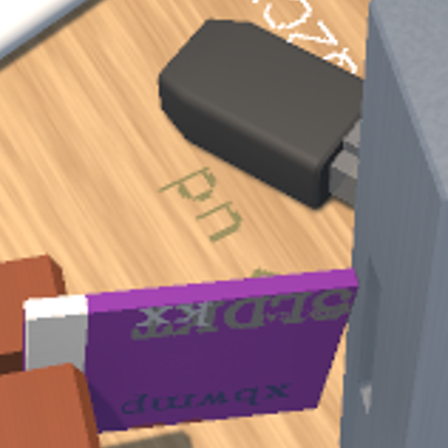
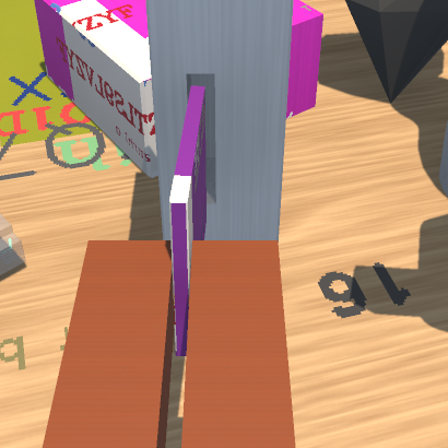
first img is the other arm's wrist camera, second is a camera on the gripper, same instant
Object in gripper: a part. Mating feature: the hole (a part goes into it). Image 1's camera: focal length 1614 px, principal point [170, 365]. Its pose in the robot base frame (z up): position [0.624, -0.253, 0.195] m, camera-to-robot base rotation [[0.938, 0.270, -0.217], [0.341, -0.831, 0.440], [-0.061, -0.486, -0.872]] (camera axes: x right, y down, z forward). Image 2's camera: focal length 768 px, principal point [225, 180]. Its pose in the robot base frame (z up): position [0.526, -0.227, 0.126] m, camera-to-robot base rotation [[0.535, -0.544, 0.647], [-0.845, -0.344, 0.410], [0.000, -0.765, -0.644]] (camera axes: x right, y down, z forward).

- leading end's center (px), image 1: [335, 342]
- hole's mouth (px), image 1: [368, 338]
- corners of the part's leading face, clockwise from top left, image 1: [355, 267], [360, 285], [318, 408], [313, 391]
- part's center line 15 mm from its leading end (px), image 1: [191, 357]
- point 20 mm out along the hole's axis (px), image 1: [177, 381]
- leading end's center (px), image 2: [199, 155]
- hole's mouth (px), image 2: [202, 143]
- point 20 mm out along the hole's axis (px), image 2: [199, 229]
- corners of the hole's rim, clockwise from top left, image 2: [186, 73], [214, 73], [216, 203], [191, 203]
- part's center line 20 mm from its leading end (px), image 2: [189, 228]
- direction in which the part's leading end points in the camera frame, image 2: [0.04, -0.52, 0.85]
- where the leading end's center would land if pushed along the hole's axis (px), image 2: [199, 142]
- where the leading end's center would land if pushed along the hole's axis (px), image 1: [367, 335]

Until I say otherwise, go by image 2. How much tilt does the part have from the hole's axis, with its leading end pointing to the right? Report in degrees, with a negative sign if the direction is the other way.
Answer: 2.8

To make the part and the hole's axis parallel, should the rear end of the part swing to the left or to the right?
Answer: right

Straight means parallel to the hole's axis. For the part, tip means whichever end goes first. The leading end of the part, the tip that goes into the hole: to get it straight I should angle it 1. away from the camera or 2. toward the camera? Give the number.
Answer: 2

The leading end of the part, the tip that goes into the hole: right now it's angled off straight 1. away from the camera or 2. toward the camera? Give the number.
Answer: 1

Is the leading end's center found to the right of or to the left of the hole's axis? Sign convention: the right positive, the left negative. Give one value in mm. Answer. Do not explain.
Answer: -0.4

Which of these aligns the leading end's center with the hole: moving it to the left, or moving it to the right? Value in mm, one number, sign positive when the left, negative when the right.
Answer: -0.4

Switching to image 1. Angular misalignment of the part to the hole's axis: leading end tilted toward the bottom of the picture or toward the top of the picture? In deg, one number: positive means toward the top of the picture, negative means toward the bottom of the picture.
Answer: -6.3

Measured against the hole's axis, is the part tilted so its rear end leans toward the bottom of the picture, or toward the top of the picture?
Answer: up
